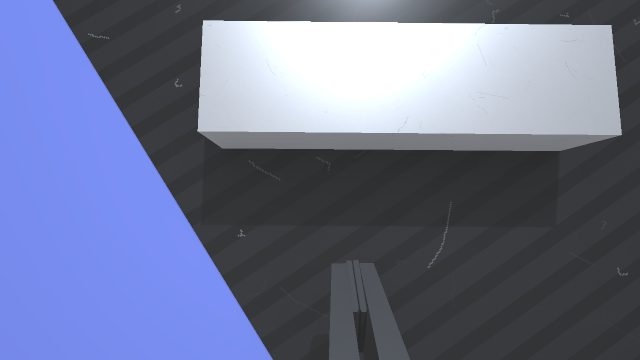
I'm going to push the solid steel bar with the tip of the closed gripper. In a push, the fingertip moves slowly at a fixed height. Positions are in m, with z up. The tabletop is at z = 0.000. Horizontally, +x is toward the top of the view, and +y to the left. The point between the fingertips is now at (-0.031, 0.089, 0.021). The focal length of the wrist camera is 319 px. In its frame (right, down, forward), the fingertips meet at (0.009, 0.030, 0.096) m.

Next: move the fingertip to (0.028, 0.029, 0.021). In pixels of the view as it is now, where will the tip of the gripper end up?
(535, 89)

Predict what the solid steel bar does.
It slides, and turns counterclockwise by about 15° (seen from above).
